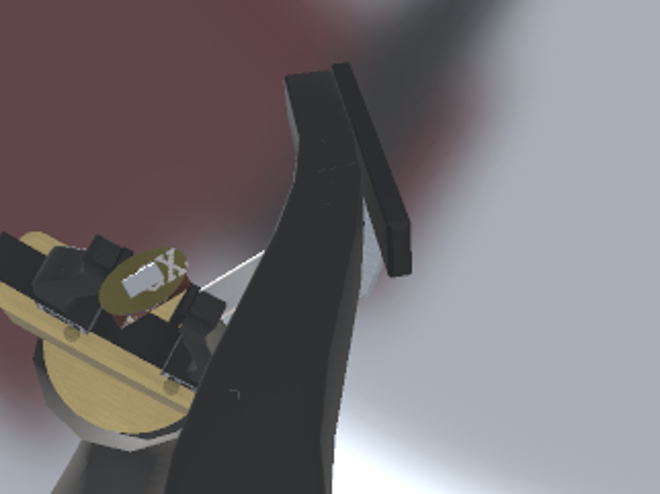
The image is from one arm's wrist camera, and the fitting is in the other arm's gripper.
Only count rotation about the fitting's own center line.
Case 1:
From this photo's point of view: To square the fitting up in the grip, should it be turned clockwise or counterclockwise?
Counterclockwise

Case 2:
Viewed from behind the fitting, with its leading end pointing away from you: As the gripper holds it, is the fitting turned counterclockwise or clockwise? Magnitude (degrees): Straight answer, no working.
Counterclockwise, 31°

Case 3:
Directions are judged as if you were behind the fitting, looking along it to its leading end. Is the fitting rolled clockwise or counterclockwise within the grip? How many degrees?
Counterclockwise, 31°

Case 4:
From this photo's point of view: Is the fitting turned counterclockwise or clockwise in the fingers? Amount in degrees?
Clockwise, 31°
